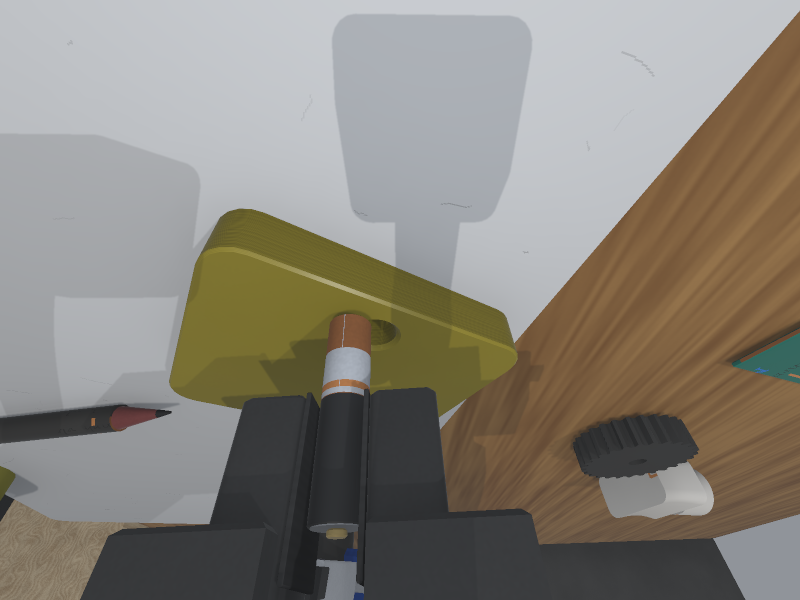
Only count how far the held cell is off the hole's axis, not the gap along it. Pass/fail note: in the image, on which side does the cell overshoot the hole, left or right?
Left

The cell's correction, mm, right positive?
6.5 mm

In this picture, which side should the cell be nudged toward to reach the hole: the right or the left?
It should be nudged toward the right.

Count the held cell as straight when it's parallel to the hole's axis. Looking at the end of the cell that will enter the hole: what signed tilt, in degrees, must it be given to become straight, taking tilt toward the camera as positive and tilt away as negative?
-2°

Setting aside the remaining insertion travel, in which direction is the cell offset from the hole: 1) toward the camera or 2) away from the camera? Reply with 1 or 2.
1

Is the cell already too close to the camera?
Yes
